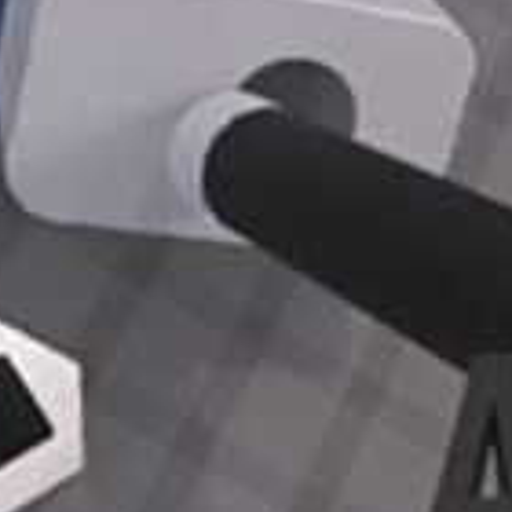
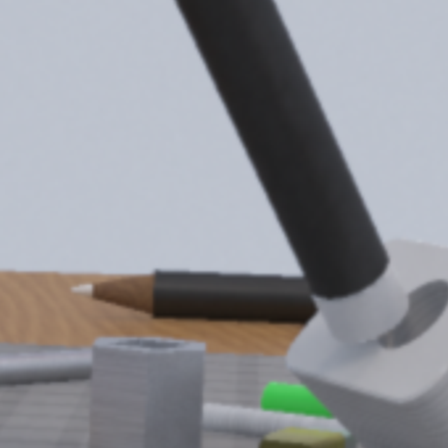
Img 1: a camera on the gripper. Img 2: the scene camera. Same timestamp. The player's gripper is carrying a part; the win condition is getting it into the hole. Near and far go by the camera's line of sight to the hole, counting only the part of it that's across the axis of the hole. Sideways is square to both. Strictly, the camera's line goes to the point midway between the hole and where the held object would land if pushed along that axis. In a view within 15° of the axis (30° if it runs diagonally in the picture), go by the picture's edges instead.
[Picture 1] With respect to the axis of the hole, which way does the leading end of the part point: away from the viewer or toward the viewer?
Away
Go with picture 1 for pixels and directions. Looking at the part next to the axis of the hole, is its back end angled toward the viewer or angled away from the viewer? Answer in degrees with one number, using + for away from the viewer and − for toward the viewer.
-3.7
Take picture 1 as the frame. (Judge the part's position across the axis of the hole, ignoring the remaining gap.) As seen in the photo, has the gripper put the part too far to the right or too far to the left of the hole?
It has put it too far to the left.
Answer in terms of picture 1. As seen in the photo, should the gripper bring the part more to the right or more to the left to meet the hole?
It should bring it more to the right.
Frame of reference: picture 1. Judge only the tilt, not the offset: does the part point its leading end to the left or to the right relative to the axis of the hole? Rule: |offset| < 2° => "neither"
Left
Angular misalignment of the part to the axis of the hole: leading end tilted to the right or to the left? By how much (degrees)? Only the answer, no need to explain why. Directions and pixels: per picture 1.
Left, 17.0°
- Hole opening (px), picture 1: (291, 121)
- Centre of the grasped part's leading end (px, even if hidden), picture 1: (225, 152)
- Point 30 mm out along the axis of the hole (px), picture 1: (342, 214)
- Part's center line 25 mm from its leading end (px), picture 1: (306, 194)
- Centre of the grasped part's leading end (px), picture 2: (370, 319)
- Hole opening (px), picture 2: (414, 314)
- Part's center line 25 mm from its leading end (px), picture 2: (326, 223)
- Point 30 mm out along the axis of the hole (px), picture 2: (323, 214)
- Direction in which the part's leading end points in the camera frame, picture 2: [0.39, 0.80, 0.45]
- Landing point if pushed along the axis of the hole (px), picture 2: (378, 327)
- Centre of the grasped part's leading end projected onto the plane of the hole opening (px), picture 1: (222, 145)
